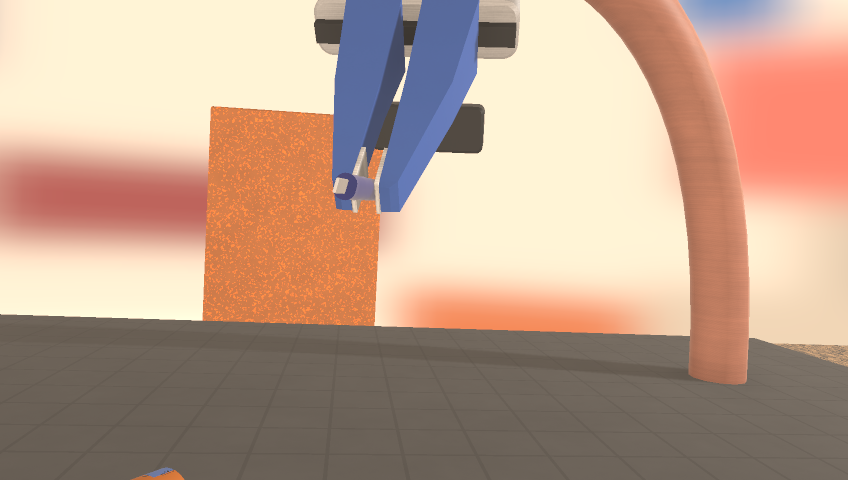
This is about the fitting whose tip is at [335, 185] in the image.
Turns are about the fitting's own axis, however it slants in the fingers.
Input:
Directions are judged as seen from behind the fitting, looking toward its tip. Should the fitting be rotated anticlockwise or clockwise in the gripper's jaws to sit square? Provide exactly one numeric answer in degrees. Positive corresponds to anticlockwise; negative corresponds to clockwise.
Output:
-14
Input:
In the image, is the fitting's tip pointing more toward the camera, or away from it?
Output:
toward
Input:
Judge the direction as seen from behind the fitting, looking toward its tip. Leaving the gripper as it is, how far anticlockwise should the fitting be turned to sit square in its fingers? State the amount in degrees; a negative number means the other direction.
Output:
-14
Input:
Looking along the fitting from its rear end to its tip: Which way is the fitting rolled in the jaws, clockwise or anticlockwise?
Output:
anticlockwise
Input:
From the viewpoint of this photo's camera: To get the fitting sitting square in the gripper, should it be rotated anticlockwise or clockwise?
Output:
anticlockwise
